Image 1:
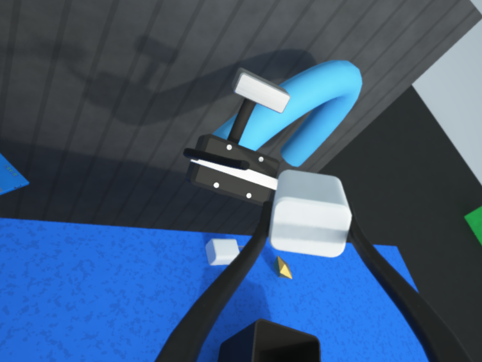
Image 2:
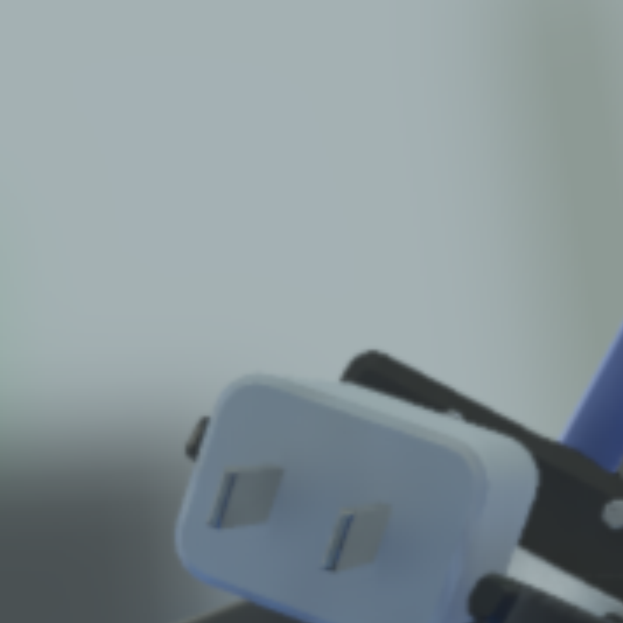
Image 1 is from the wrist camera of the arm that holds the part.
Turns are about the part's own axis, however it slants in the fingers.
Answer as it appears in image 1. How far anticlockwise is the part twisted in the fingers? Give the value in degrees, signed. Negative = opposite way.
-9
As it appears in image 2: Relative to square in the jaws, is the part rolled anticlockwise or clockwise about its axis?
Anticlockwise
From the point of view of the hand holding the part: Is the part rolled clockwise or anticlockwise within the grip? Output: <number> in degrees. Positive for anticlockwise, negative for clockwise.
-9
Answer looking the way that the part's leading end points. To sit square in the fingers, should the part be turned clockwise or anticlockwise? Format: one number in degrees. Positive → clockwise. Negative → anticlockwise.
-9
